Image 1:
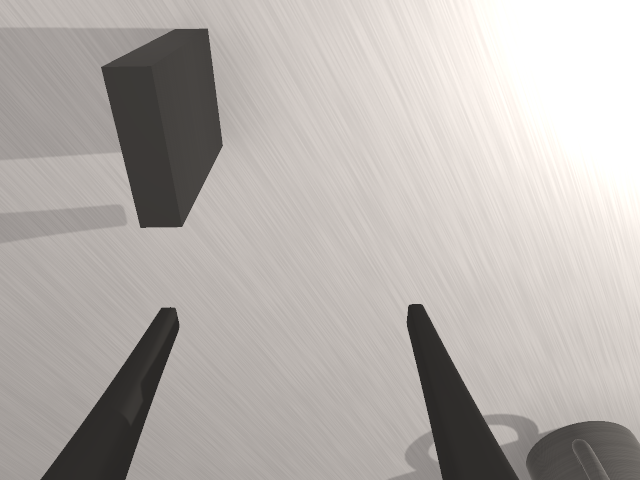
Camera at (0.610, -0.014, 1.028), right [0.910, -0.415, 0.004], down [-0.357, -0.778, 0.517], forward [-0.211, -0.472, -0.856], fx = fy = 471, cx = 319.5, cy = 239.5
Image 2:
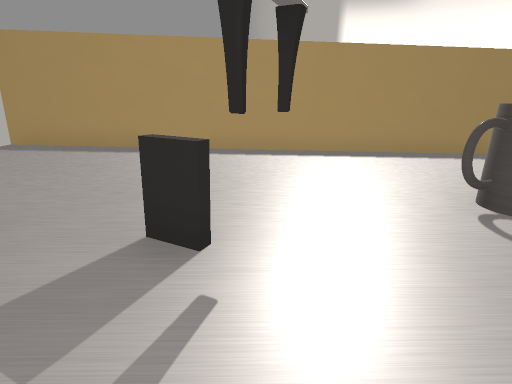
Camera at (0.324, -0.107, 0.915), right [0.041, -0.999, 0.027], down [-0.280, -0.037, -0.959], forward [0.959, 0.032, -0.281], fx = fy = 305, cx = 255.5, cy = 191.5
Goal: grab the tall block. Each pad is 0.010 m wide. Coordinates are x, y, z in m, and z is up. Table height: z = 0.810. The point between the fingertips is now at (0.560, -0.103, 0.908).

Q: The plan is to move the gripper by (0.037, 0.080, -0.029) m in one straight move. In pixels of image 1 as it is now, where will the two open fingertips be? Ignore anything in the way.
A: (156, 13) and (421, 9)

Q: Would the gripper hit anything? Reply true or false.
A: true

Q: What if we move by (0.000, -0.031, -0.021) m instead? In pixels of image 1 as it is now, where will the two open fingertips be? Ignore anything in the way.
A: (233, 336) and (424, 334)

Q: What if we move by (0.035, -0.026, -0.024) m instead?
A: (307, 293) and (505, 291)

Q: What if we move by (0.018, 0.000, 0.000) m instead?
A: (223, 299) and (459, 296)

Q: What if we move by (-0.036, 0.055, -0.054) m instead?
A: (55, 157) and (250, 154)

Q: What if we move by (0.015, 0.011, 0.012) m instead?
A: (190, 301) and (451, 298)

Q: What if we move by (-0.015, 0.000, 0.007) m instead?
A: (132, 347) and (365, 344)

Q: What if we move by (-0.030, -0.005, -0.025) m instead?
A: (135, 309) and (328, 306)

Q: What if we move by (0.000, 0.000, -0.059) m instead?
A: (212, 228) and (385, 225)
